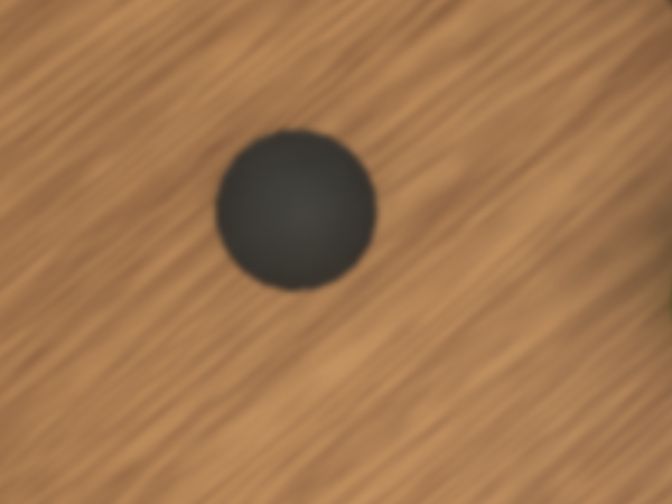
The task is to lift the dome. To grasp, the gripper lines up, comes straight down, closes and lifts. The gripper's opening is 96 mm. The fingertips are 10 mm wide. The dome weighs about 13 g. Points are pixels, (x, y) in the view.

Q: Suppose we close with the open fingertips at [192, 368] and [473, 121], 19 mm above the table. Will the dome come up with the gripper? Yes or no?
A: No
